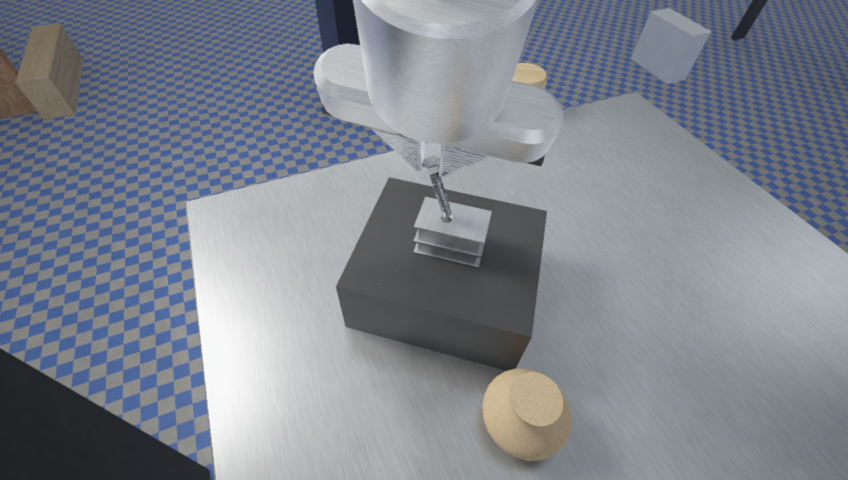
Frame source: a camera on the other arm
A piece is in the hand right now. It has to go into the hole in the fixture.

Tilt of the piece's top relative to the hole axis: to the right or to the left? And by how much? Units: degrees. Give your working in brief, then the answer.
Lower end at (447, 213)
50 mm back along its center line: (431, 165)
If it were straight, that would be at (452, 165)
The difference has a component of 20.4 px to the left
At about 1.41 px/mm, that's 20.4 / 1.41 = 14.5 mm
Its top leans asin(14.5 / 50) = 17° that way, so its lower end points to the right
So: 17° left
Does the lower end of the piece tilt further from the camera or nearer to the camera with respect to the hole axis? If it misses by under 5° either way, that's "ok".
ok
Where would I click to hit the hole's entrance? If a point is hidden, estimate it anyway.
(446, 218)
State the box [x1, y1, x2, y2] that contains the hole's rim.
[441, 214, 451, 222]
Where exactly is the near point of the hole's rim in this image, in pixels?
(446, 222)
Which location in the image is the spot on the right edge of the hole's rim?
(451, 219)
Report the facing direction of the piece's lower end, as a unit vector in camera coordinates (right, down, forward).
[0.25, 0.65, 0.72]
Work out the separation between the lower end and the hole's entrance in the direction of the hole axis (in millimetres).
5.3
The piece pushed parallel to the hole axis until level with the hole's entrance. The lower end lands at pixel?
(446, 218)
